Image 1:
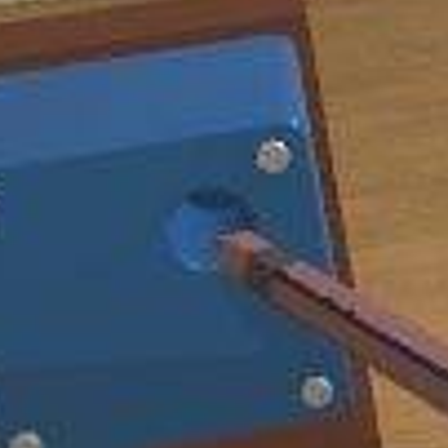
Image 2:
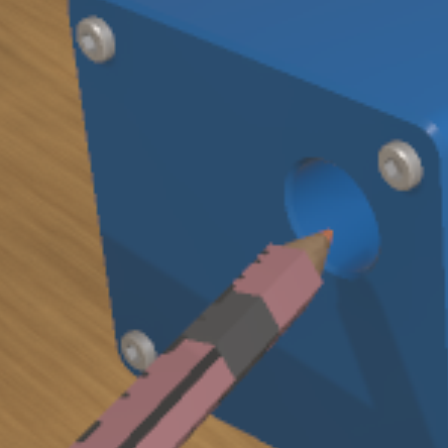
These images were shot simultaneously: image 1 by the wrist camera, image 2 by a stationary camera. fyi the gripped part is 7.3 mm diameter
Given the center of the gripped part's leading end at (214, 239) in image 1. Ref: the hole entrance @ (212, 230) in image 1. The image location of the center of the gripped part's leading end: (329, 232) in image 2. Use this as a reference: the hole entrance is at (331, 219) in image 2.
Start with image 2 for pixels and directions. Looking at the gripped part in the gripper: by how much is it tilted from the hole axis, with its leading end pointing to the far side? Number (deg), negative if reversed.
20
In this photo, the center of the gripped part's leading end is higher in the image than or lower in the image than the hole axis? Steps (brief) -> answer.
Leading end at (329, 232), hole at (331, 219)
Gap along the axis ≈ 0.3 mm
Pushed straight in, it lands at (331, 231)
Its miss has a component of 10.9 px toward the bottom of the picture
Scale that way ≈ 9.89 px/mm
Offset = 10.9 / 9.89 = 1.1 mm
=> lower
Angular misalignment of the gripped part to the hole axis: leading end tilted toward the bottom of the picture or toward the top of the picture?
up
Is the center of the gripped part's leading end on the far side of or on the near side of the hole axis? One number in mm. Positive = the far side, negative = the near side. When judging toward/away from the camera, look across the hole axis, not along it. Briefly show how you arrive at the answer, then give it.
Image 2: leading end at (329, 232), hole at (331, 219)
Image 1: leading end at (214, 239), hole at (212, 230)
Let g be the gap along the axis, d the offset away from image 2's camera, and s the offset downward in image 2
s ≈ 1.1 mm
In image 2 it looks 0.8 mm out along the axis: 0.8 g + 0.6 d = 0.8
In image 1 it looks 0.2 mm across the axis (right is positive): -0.64 d + 0.77 s = 0.2
Solving: g = 0.2 mm, d = 1.0 mm
=> 1.0
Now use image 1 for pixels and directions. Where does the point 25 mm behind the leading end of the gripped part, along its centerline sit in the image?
(277, 277)
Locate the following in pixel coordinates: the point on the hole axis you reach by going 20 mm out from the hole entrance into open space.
(211, 283)
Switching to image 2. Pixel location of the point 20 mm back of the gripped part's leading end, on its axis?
(248, 318)
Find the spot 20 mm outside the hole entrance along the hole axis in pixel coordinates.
(187, 299)
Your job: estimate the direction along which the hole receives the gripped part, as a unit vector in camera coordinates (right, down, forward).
[0.62, -0.47, 0.64]
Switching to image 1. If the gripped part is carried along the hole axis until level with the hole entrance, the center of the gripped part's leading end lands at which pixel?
(214, 238)
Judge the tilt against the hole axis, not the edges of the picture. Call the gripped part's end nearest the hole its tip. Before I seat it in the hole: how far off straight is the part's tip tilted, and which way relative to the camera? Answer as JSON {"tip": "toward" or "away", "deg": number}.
{"tip": "away", "deg": 9}
